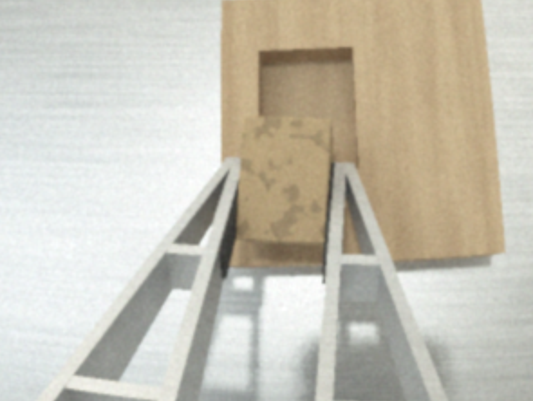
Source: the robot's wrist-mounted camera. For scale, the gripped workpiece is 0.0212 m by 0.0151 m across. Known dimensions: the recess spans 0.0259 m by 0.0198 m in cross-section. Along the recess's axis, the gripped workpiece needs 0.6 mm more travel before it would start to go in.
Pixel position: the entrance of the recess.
(307, 109)

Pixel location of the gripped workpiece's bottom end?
(292, 191)

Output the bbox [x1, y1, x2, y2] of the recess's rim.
[257, 46, 358, 173]

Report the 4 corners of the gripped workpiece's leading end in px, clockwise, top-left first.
(258, 136), (333, 140), (328, 246), (252, 242)

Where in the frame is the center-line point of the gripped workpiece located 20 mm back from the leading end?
(283, 179)

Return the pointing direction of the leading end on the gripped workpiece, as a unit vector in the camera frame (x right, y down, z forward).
[0.00, 0.24, 0.97]

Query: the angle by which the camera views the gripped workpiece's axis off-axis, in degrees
7°

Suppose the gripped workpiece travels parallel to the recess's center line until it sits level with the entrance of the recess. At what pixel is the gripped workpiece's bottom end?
(293, 191)

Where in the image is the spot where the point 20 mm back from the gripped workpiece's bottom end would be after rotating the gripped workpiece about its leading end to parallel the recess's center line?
(285, 175)

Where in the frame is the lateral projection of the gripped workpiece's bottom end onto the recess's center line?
(306, 108)

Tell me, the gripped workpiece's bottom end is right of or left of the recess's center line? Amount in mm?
left, 3 mm

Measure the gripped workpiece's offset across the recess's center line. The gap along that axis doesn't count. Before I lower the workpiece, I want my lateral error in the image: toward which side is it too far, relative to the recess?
The left.

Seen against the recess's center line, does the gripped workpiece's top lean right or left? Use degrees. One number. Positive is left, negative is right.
1

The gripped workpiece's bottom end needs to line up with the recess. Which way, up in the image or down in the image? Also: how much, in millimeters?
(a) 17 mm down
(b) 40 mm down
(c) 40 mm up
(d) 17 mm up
d

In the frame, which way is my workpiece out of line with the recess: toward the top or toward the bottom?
bottom

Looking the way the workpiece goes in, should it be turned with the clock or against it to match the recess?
Against it

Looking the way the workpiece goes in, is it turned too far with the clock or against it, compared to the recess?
With it

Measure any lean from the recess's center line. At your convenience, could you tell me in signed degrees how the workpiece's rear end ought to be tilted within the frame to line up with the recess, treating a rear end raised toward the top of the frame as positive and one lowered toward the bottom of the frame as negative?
+2°

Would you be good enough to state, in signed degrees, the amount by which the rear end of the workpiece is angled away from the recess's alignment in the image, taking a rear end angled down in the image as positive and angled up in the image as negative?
+2°

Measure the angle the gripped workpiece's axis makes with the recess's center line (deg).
2°
